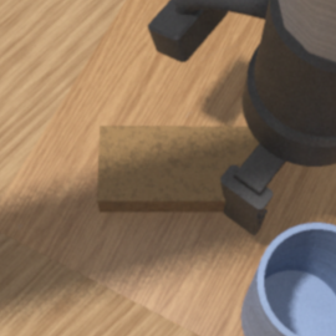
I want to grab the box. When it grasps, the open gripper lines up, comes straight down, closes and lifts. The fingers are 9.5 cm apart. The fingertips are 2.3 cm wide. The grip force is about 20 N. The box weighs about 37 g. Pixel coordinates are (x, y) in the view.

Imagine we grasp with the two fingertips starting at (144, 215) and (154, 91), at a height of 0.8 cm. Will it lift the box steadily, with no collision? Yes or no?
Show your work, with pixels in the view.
Way in: clear.
The fingers overlap it by 1.6 cm from their tips.
Width at the pads: 5.6 cm
Once gripped, the pads press on it head-on.
Weight: about 37 g
Center of mass: (180, 169), 2.2 cm horizontally from the middle of where it's gripped
The pads can hold that.
Answer: Yes
